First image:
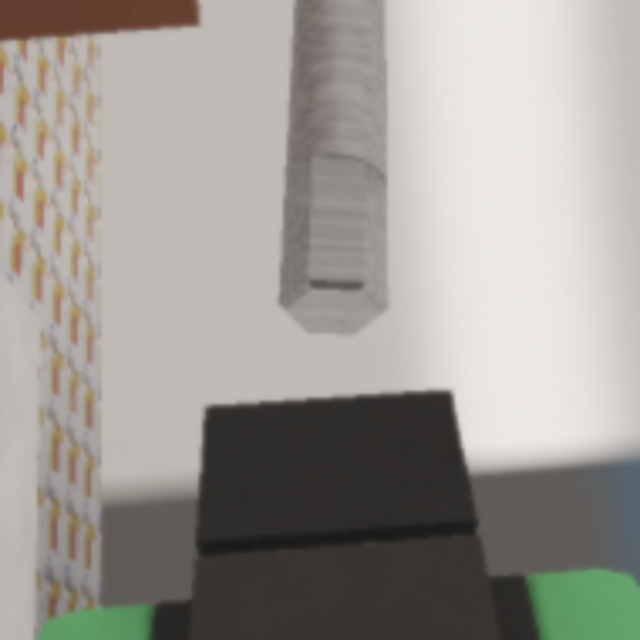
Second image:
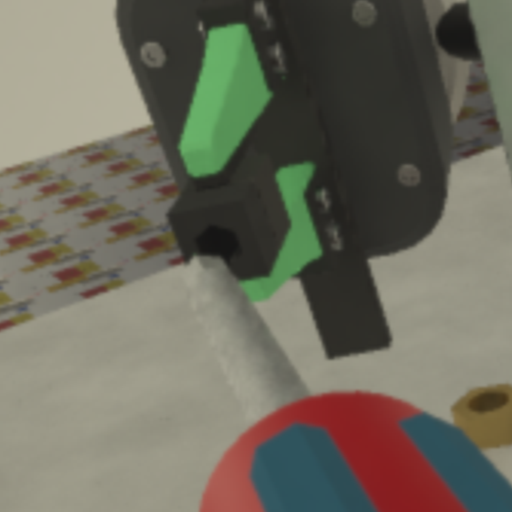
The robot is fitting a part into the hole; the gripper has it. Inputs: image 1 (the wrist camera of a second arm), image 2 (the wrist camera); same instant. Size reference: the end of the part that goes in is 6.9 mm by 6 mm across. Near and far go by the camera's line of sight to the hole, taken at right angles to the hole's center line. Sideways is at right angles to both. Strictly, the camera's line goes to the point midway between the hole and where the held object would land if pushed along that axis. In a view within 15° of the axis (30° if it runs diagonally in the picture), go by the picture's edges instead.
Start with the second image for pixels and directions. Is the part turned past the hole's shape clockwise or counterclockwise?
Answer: counterclockwise

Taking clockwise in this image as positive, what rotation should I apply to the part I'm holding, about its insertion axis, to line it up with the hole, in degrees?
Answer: +6°

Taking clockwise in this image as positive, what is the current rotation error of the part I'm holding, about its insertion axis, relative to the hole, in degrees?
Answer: -6°

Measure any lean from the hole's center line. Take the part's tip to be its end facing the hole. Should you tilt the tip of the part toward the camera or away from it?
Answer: toward

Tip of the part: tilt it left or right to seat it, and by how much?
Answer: Right by 12°

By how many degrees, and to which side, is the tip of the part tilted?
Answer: 12° to the left

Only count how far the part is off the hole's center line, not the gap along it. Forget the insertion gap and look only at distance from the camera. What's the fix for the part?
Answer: Move it away from the camera.

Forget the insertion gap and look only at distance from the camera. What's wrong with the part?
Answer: Too close to the camera.

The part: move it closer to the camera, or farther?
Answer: Farther
